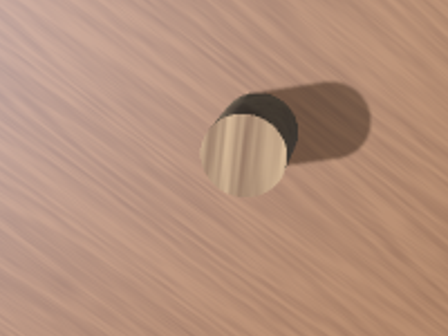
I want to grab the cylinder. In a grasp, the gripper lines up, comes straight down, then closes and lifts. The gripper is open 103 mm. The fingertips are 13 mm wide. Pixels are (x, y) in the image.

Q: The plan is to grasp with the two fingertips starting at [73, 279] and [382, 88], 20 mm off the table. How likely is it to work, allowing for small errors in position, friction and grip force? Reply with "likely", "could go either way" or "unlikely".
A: likely
